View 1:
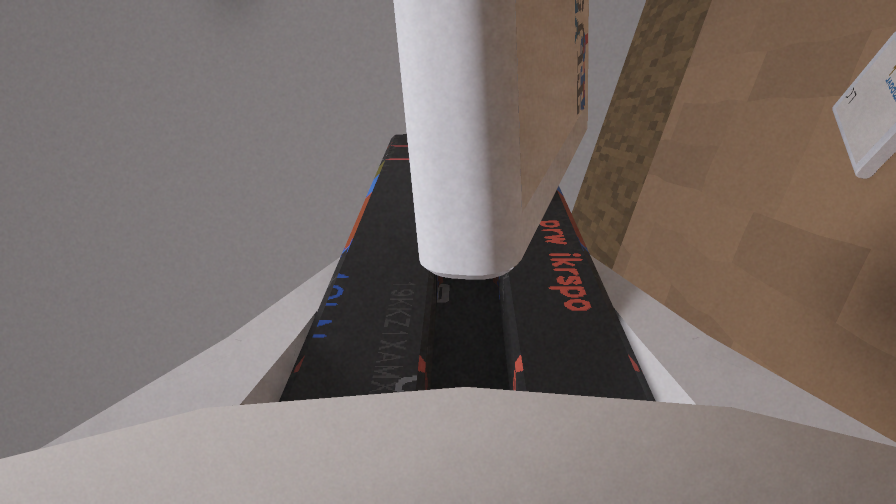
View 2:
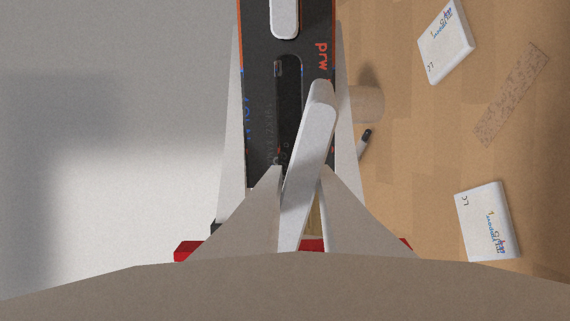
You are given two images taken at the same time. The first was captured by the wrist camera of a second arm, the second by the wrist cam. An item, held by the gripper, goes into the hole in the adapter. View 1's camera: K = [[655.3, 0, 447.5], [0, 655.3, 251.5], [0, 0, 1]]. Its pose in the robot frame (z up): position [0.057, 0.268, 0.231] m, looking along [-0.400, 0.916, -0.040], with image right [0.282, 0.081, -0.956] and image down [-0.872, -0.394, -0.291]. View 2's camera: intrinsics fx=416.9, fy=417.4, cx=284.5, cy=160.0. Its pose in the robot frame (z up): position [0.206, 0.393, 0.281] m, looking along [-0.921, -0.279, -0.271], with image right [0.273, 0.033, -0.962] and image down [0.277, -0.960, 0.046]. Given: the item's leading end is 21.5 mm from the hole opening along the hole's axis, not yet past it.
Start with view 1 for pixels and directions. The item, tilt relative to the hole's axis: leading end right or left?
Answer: Right

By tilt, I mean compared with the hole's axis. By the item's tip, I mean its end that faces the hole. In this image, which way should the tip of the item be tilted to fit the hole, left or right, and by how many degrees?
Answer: Left, 3 degrees

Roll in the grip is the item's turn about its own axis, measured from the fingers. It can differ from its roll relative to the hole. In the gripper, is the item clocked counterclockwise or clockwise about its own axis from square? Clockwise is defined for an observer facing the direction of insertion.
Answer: Clockwise

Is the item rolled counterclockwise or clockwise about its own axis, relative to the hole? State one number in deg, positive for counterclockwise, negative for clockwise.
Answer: -16

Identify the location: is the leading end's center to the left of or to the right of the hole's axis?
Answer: Right

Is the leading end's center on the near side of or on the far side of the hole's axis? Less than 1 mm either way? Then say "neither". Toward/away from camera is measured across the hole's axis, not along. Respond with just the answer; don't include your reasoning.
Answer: Near side

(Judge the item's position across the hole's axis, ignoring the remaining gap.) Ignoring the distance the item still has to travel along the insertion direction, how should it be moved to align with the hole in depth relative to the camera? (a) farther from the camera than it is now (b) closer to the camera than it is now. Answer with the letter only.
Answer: a

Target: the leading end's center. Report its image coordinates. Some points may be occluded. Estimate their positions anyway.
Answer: (525, 181)

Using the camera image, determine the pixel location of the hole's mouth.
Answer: (469, 303)

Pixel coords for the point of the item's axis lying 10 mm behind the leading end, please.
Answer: (523, 103)

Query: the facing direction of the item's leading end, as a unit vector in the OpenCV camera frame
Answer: [0.07, 0.92, 0.39]

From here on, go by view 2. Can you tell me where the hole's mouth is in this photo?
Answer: (290, 118)

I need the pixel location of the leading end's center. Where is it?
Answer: (305, 143)

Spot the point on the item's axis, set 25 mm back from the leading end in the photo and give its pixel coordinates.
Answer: (303, 159)

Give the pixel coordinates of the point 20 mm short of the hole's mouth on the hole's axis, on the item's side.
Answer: (289, 126)

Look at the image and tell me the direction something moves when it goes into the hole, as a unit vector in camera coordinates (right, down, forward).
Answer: [0.03, -0.28, 0.96]

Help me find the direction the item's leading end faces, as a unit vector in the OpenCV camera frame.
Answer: [0.08, -0.28, 0.96]

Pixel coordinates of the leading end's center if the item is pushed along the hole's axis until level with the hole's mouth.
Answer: (304, 133)

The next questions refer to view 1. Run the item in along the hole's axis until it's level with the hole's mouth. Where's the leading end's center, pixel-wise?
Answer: (521, 328)
